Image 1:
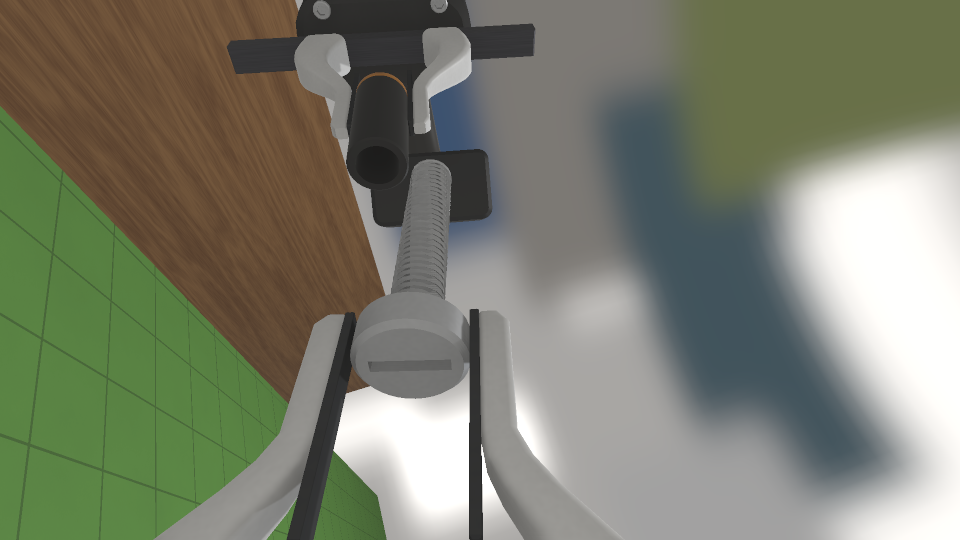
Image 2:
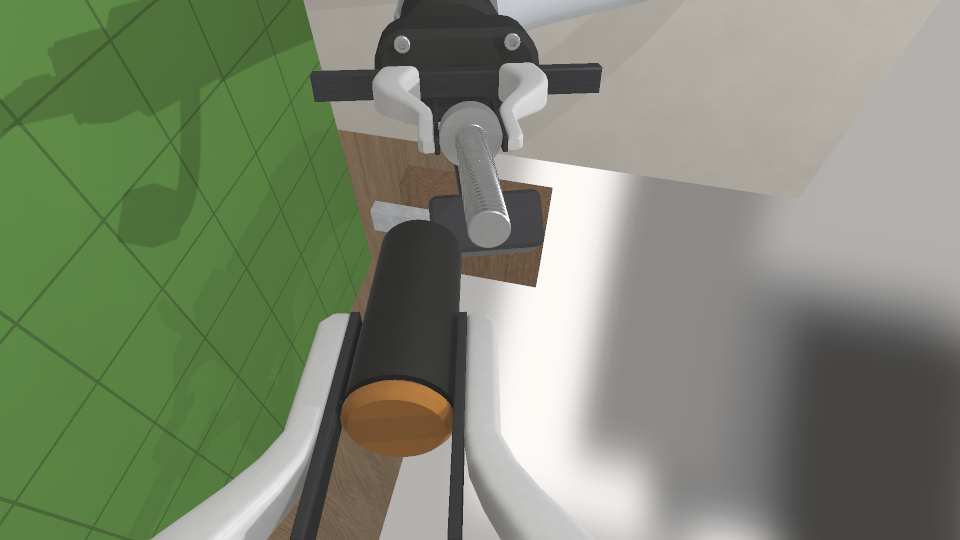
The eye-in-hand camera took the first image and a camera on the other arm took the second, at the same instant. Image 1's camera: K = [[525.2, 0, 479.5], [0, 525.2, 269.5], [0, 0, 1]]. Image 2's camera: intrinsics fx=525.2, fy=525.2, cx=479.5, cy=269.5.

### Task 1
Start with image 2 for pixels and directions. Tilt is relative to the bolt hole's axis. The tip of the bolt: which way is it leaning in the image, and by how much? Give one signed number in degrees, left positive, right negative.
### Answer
-5°
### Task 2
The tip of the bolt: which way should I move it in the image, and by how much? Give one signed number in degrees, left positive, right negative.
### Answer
5°
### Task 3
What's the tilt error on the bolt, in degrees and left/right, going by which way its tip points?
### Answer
5° right
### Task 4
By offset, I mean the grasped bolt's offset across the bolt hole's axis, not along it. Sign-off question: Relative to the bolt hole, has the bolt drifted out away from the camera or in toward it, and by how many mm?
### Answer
Out away from the camera, 1.2 mm
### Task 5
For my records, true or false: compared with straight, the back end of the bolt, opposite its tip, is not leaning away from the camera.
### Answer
False
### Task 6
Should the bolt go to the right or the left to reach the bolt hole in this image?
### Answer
The left
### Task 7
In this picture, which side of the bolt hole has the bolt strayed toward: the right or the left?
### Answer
It has strayed toward the right.
